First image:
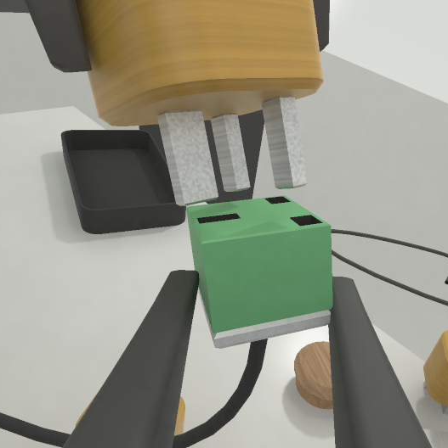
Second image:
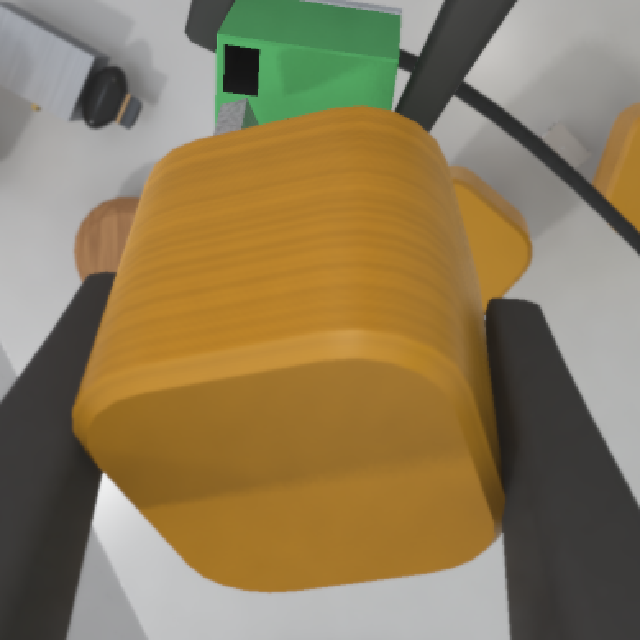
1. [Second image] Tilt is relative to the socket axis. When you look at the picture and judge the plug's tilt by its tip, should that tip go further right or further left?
The tip should go further right.

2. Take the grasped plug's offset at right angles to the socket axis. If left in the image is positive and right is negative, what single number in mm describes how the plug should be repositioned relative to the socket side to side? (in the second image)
+4.8 mm

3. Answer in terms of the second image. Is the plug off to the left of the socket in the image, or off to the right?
It's off to the right.

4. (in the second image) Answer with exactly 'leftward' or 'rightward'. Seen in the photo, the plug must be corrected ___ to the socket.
leftward

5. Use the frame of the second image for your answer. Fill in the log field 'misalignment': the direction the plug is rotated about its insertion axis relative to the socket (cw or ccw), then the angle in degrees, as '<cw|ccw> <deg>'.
ccw 22

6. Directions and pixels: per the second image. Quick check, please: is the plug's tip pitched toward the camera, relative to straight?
Yes

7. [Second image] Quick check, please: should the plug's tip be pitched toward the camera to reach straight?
No

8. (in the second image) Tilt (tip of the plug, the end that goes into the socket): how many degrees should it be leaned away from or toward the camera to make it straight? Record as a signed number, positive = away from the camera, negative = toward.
8°
